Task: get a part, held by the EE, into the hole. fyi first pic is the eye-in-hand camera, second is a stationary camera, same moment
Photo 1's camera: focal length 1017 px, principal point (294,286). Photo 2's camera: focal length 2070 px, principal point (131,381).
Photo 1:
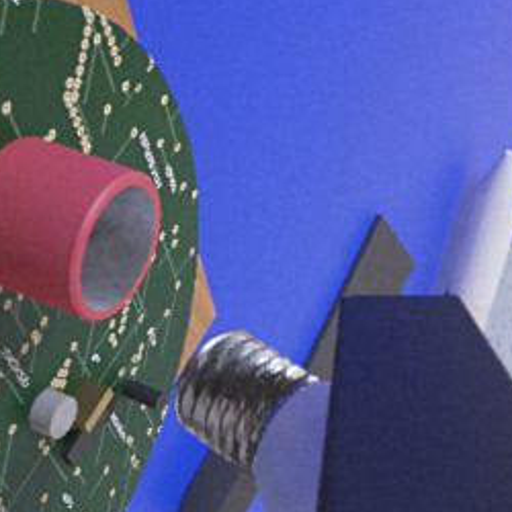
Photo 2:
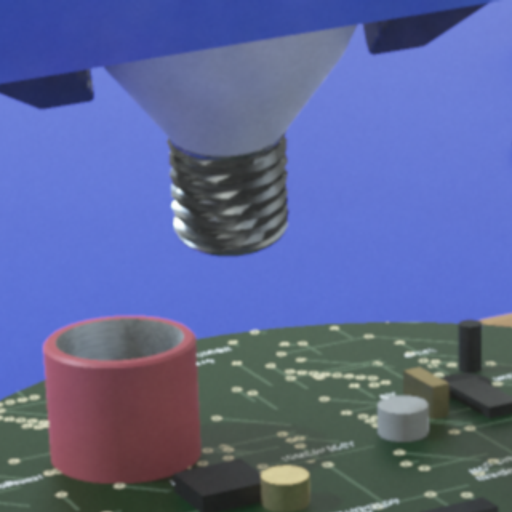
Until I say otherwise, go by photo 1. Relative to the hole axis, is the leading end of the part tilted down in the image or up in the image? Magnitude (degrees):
10° up

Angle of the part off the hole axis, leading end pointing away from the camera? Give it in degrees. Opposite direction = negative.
14

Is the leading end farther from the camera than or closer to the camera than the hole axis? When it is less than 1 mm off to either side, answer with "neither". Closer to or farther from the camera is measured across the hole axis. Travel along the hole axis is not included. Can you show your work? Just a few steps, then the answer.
Photo 1: leading end at (212,377), hole at (119,248)
Photo 2: leading end at (231,227), hole at (119,339)
Let g be the gap along the axis, d the offset away from photo 1's camera, and s the offset downward in photo 1
s ≈ 10.3 mm
In photo 1 it looks 15.8 mm out along the axis: 0.88 g + 0.47 d - 0.02 s = 15.8
In photo 2 it looks 14.0 mm across the axis (right is positive): 0.67 d + 0.74 s = 14.0
Solving: g = 13.1 mm, d = 9.5 mm
Final answer: Farther
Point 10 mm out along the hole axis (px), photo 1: (193,275)
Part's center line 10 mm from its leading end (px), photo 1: (271,418)
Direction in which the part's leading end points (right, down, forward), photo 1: [-0.73, -0.43, 0.53]
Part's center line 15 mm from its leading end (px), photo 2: (226,116)
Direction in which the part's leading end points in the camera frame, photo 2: [0.07, 0.80, 0.60]
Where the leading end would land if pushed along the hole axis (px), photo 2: (235,332)
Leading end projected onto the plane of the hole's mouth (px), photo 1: (121,340)

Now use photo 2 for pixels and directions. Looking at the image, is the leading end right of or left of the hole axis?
Right

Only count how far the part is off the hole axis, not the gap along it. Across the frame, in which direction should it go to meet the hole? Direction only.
left
